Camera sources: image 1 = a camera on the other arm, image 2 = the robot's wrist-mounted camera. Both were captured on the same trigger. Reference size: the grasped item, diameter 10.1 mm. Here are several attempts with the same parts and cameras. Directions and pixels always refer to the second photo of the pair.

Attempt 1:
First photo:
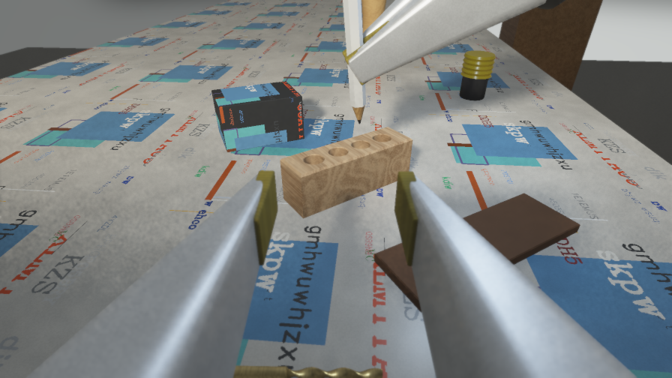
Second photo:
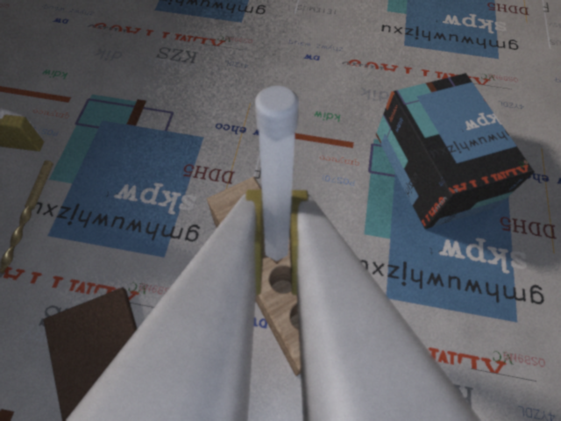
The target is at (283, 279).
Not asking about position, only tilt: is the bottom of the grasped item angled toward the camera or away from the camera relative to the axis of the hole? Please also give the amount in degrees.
toward, 5.2°
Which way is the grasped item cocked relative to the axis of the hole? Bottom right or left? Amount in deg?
right, 0.6°

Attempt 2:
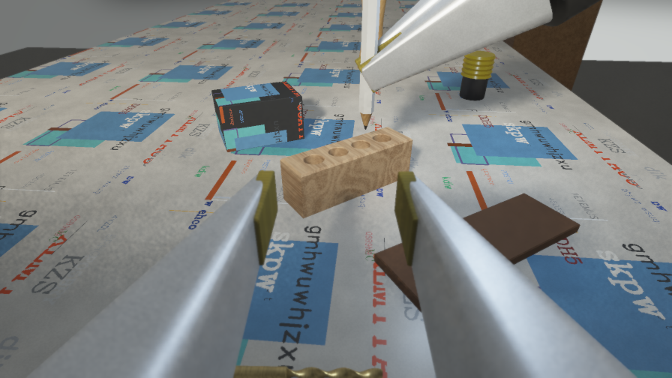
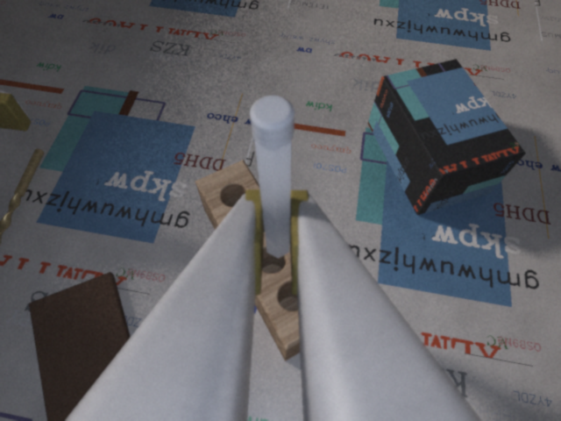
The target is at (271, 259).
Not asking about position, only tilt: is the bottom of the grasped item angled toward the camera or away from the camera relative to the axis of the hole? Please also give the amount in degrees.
0.0°
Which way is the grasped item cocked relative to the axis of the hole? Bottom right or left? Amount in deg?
right, 1.2°

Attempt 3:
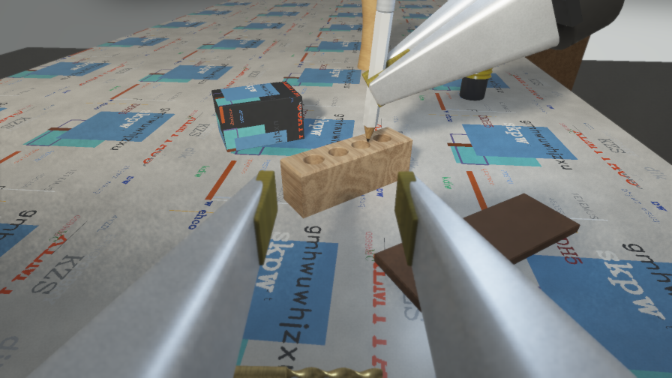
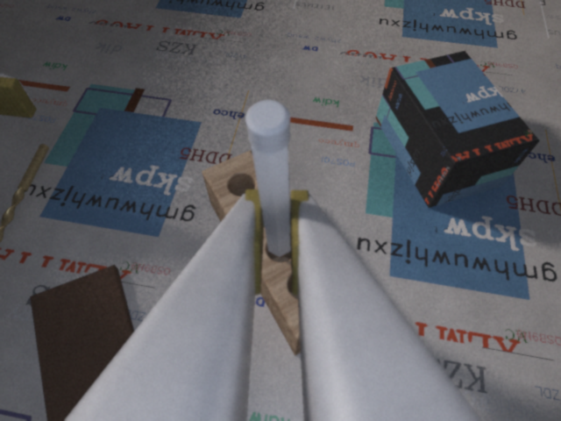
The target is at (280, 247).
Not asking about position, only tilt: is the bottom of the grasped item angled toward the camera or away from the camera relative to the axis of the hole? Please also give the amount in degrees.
away, 3.9°
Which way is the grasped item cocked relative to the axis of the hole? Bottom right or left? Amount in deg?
right, 1.9°

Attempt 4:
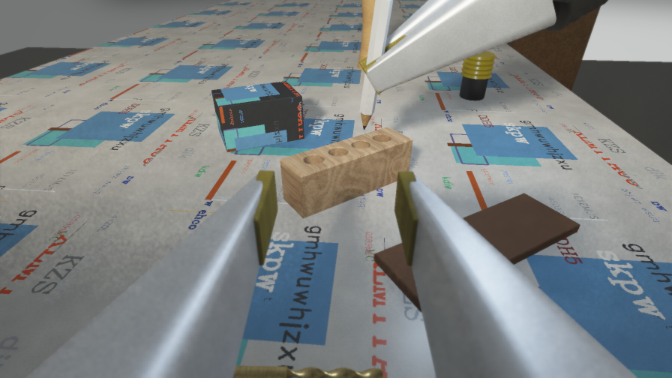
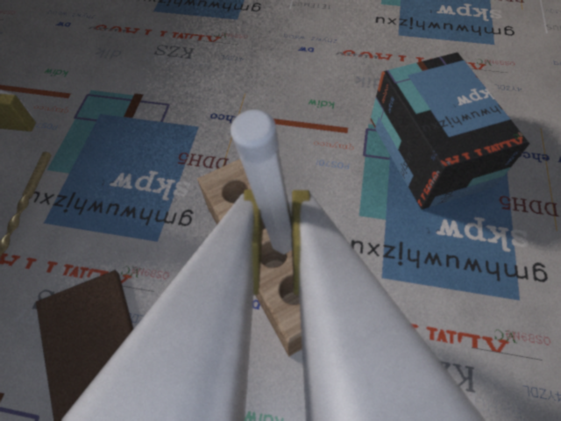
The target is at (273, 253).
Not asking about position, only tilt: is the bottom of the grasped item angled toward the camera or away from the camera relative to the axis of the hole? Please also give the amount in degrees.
away, 5.0°
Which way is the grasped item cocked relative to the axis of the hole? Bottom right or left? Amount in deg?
right, 4.5°

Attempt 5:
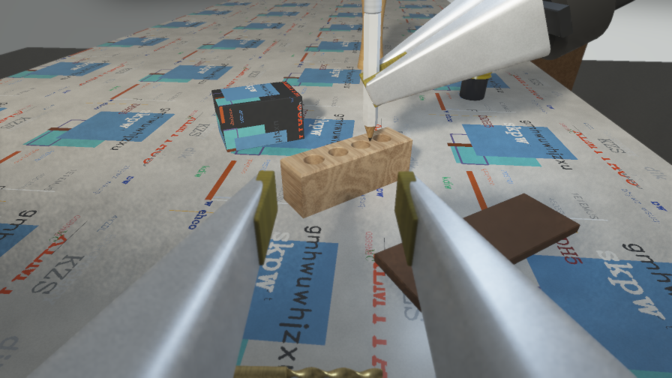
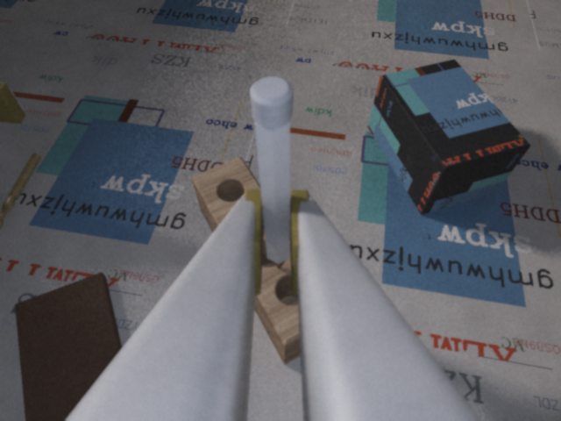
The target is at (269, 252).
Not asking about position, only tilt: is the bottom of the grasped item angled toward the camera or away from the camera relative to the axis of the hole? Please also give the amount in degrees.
toward, 1.8°
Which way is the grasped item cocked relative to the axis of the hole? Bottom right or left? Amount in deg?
right, 0.7°

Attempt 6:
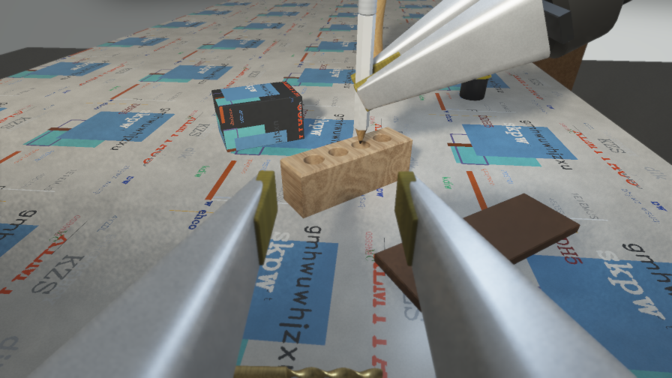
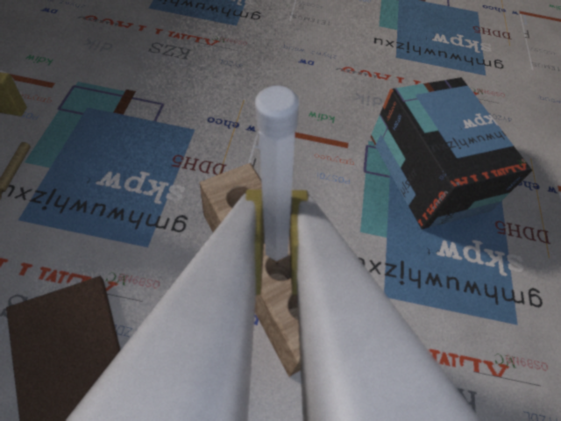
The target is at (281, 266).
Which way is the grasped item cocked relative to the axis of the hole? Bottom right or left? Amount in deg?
right, 4.8°
